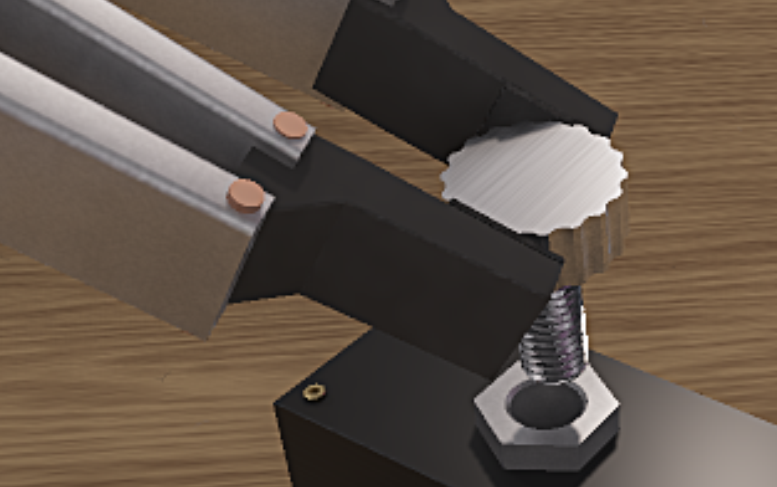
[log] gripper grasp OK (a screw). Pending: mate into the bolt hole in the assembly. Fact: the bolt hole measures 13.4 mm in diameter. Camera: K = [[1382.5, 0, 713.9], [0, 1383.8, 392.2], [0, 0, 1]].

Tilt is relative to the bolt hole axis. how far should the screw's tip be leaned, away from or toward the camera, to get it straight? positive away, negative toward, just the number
-6°

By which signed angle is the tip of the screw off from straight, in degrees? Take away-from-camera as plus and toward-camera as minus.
+6°

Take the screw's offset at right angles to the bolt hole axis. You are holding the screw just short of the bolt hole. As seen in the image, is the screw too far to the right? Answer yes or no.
Yes

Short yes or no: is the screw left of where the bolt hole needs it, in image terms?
No

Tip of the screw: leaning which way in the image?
Right
